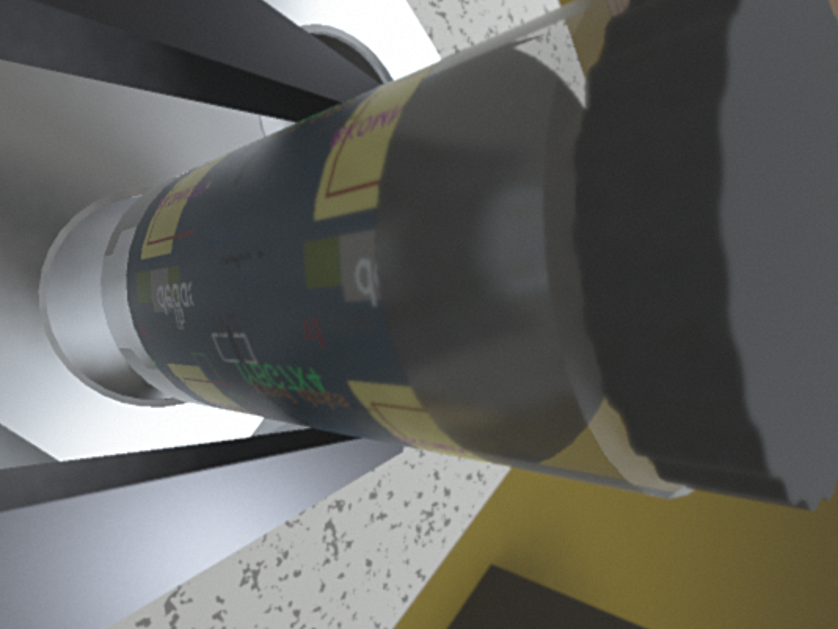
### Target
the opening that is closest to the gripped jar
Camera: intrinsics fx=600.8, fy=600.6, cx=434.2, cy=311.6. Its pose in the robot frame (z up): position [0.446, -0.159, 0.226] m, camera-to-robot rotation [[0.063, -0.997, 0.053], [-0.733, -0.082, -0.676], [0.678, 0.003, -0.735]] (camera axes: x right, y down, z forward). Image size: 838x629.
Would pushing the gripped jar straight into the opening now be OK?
Not yet. Tilt the gripped jar's back end 3° towards the camera, pivoting on its leading end. Shift the gripped jar 0.15 cm down in the image and 0.13 cm towards the camera. Then guide it straight in.
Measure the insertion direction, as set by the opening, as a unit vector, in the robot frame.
[0.00, 0.00, -1.00]
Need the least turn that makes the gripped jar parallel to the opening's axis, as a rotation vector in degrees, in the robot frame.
[-3, -2, 0]
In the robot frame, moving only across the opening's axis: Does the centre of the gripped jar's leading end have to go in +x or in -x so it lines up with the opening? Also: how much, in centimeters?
-x, 0.17 cm
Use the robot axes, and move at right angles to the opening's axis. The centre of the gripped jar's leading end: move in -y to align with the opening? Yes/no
no
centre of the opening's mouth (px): [168, 297]
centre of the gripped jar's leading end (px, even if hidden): [225, 289]
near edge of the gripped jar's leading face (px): [108, 294]
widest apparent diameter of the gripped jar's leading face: 219 px
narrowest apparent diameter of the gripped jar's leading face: 206 px
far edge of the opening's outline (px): [263, 292]
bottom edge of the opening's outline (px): [175, 399]
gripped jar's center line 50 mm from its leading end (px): [340, 277]
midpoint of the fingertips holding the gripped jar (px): [386, 277]
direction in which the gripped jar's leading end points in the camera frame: [-0.71, 0.02, 0.70]
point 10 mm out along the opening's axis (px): [180, 297]
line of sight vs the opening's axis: 19°
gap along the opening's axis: 3.91 cm
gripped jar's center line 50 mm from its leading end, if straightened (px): [330, 283]
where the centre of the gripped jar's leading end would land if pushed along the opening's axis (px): [172, 292]
